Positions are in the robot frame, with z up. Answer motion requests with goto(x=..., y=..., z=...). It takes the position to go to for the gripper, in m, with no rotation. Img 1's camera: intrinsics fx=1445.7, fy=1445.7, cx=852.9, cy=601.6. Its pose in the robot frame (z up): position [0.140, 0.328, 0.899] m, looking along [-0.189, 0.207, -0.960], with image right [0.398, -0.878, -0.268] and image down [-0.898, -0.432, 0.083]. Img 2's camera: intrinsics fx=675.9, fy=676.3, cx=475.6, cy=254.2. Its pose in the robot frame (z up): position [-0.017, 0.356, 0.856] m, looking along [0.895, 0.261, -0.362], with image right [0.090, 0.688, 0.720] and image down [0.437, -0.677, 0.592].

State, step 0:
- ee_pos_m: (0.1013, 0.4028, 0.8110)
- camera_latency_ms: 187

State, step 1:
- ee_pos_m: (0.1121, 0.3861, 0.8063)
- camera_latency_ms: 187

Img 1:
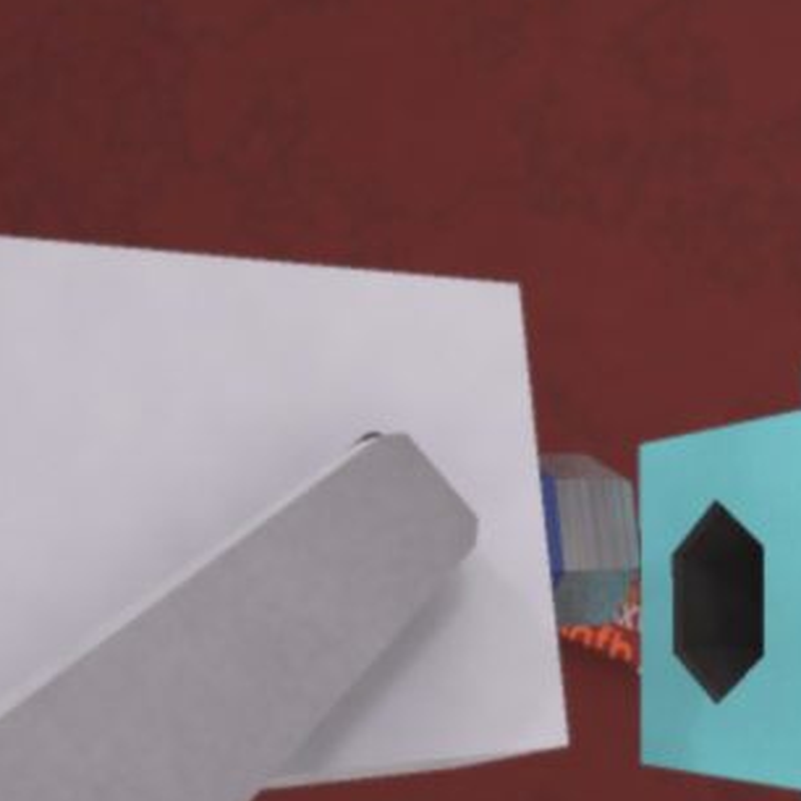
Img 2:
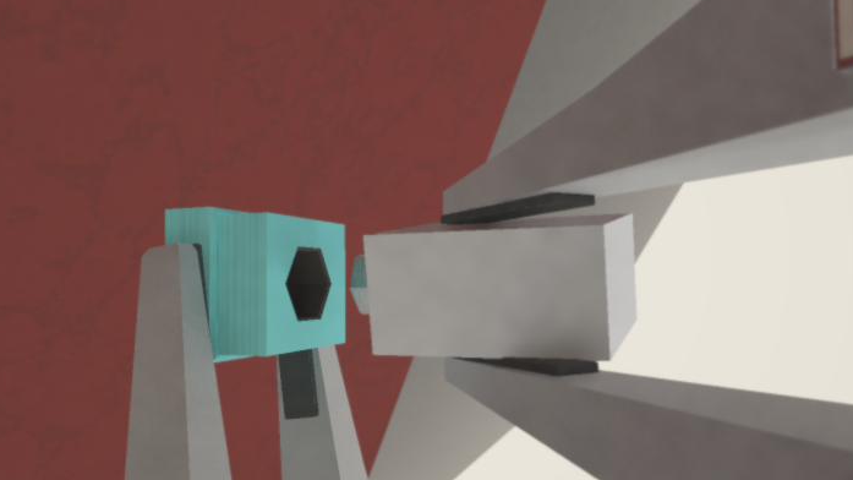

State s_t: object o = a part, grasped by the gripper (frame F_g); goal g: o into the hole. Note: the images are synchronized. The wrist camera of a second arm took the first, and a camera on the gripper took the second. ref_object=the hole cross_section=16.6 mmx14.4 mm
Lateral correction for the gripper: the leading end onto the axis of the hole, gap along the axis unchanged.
goto(x=0.1075, y=0.3837, z=0.8069)
